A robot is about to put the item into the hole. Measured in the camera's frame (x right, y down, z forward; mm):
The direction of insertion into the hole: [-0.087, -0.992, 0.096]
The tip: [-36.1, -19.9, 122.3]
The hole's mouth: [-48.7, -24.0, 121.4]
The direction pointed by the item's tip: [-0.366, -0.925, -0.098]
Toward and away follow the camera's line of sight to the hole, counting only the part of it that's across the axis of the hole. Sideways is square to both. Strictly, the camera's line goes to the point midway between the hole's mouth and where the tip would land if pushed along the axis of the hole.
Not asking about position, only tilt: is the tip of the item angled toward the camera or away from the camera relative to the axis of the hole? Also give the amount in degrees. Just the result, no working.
toward, 5°

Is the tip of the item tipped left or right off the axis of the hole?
left

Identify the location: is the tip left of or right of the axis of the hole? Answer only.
right
